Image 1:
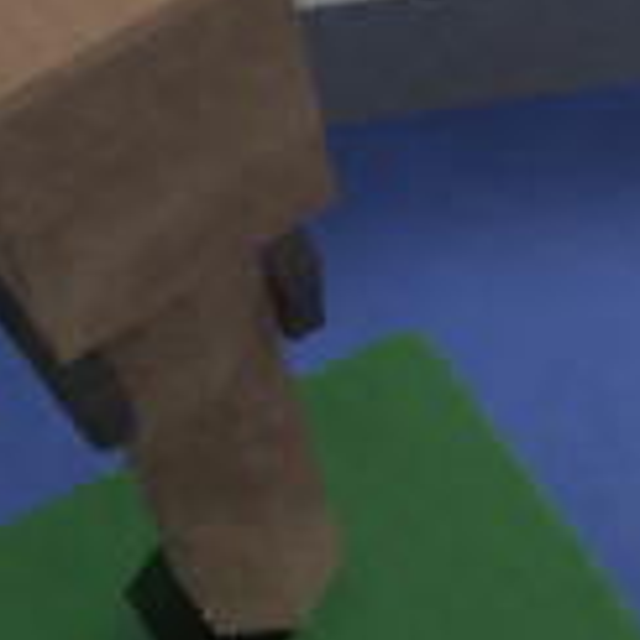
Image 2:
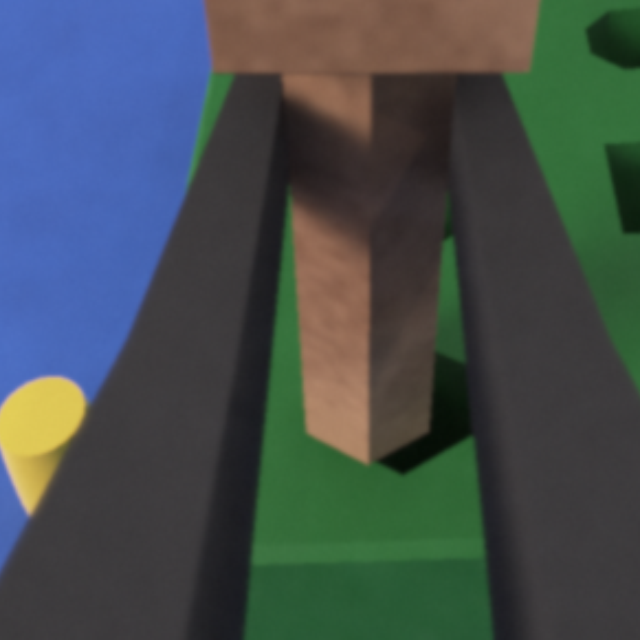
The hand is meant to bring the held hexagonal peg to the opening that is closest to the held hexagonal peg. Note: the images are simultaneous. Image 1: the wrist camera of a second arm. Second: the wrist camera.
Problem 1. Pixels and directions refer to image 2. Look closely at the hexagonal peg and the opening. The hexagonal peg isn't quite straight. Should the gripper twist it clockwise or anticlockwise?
clockwise

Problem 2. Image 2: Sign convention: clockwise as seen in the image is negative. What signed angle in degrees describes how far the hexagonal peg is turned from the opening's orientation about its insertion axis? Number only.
2

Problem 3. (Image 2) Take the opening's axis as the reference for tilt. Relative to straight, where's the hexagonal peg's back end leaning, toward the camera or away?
It's leaning toward the camera.

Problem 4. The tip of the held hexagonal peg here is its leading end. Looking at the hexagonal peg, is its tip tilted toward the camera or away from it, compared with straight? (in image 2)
away

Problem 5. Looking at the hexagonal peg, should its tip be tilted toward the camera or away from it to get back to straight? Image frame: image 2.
toward

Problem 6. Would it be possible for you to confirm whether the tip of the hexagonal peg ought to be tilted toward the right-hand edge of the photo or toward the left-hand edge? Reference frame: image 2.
It ought to be tilted toward the right-hand edge.

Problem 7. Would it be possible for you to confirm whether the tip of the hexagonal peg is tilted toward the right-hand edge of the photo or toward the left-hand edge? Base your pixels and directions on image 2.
It is tilted toward the left-hand edge.

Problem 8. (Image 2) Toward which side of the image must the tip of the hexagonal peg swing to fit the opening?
Right

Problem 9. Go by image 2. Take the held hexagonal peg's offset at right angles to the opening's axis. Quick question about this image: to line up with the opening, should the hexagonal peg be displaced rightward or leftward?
It should be displaced rightward.
